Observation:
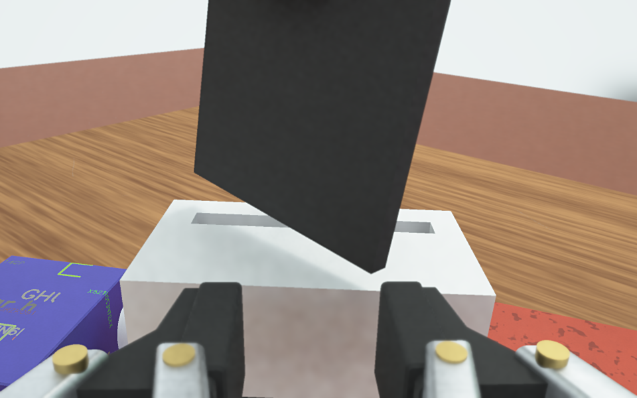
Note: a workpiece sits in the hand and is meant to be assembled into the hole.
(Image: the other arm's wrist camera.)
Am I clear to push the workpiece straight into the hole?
No. Tilt the workpiece's tail end 7° left, pivoting on its lower end. Twist it 43° counterclockwise, as seen from its tail end. Shift the workpiece 10 mm right and 11 mm farther from the camera. Then push it straight in.
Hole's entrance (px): (313, 222)
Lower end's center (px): (276, 214)
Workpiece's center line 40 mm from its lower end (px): (301, 49)
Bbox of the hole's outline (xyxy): [190, 212, 435, 233]
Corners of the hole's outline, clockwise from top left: (196, 212), (430, 222), (435, 233), (190, 223)
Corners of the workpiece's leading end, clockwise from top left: (193, 172), (208, 170), (385, 268), (371, 275)
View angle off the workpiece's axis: 66°
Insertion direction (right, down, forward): [-0.04, 0.92, 0.40]
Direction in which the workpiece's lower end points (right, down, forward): [-0.17, 0.92, 0.36]
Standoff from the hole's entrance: 8 mm
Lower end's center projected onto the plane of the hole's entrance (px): (276, 241)
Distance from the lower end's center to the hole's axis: 15 mm
